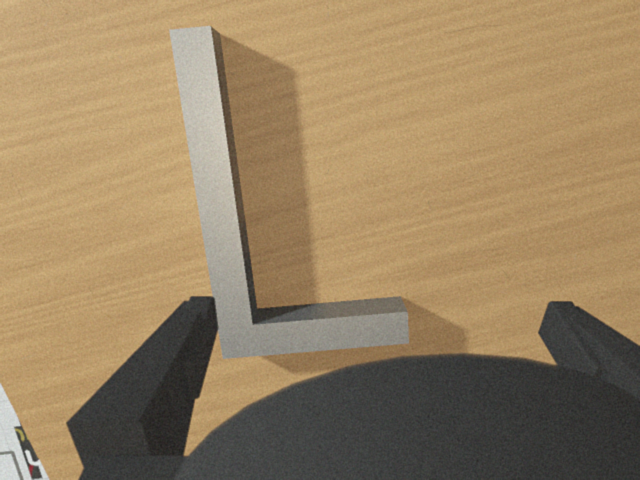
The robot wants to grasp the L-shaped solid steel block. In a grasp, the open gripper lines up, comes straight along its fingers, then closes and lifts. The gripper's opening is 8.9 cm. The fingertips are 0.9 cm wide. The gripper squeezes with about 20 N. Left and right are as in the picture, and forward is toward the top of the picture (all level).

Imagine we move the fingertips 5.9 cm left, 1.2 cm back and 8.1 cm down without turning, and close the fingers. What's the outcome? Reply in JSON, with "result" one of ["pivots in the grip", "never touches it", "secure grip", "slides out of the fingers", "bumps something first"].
{"result": "secure grip"}
